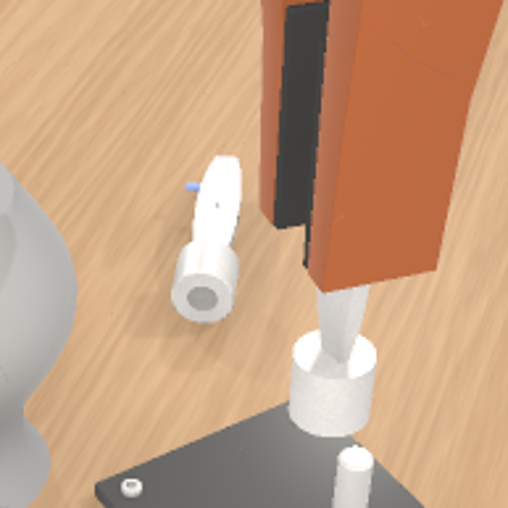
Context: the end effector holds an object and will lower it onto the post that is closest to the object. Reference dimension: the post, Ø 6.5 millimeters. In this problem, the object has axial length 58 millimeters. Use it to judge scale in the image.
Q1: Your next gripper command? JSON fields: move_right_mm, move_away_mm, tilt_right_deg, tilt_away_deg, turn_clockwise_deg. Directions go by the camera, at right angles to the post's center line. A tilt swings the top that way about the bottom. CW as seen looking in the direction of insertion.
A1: {"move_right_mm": 5.9, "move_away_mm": 0.0, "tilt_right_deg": 0, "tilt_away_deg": -2, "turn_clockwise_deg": 0}
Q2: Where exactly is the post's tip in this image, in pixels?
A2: (356, 456)
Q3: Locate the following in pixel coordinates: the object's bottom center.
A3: (328, 412)
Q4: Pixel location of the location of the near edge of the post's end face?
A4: (355, 466)
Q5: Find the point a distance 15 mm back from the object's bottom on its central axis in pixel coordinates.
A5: (335, 344)
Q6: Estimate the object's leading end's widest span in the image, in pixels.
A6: 81
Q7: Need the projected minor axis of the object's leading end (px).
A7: 51
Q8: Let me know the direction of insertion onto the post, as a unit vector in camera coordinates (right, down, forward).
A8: [-0.01, 0.69, 0.72]
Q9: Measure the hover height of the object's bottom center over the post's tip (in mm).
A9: 9.9
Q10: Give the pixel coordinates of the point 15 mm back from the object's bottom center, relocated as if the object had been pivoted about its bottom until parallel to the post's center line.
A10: (336, 347)
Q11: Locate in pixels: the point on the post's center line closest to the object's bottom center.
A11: (362, 416)
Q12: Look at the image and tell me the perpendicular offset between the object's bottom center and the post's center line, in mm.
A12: 5.9
